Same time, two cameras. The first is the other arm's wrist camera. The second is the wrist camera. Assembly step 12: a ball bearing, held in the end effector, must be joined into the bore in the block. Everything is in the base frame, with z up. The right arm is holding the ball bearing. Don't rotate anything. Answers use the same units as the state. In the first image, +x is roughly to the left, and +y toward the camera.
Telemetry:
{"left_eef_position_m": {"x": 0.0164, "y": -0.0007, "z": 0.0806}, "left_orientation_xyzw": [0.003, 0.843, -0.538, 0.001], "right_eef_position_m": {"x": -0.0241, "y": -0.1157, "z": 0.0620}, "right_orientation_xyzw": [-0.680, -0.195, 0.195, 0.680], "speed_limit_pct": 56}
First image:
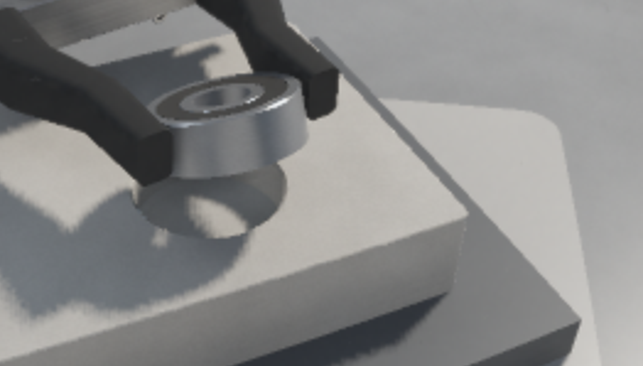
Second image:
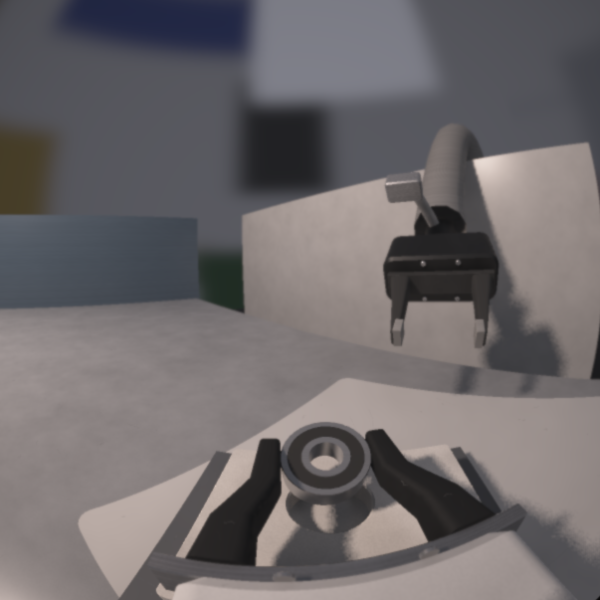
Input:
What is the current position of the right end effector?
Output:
{"x": -0.0241, "y": -0.1157, "z": 0.0620}
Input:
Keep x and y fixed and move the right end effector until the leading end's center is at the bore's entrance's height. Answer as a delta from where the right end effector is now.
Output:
{"x": 0.0000, "y": 0.0000, "z": -0.0153}
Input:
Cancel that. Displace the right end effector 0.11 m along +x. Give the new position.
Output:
{"x": 0.0859, "y": -0.1157, "z": 0.0620}
